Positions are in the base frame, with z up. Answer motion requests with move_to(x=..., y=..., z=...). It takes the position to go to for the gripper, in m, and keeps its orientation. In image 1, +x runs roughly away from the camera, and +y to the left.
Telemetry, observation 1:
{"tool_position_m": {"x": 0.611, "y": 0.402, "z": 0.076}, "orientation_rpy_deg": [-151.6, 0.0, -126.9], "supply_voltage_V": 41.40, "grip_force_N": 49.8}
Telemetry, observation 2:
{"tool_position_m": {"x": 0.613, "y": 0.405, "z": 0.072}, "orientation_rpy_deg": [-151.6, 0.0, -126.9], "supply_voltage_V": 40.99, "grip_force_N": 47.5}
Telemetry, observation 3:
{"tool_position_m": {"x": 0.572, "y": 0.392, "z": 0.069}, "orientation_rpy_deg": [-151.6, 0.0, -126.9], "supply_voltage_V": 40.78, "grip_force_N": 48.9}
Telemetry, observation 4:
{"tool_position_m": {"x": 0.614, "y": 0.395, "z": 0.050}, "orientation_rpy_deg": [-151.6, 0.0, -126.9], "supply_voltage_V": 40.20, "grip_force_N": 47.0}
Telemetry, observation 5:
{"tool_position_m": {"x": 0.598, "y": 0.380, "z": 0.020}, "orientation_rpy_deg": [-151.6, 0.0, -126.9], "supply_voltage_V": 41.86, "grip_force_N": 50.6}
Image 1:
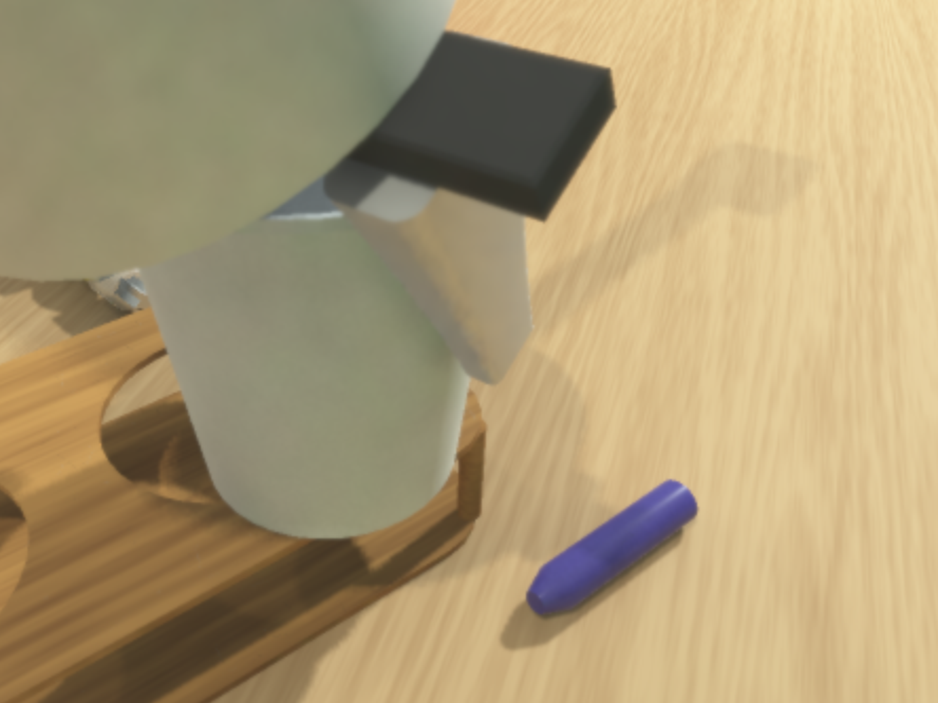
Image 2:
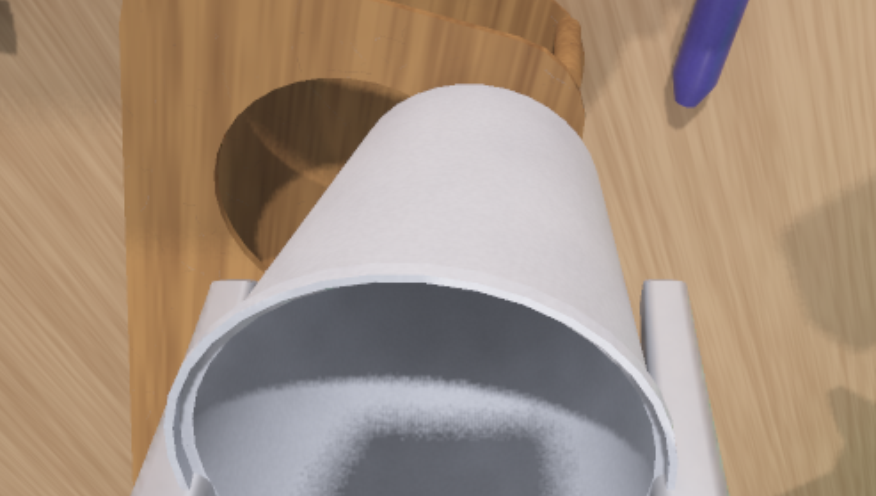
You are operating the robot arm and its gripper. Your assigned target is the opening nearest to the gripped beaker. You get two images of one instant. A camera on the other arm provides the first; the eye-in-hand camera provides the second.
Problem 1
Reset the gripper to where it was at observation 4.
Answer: move_to(x=0.614, y=0.395, z=0.050)
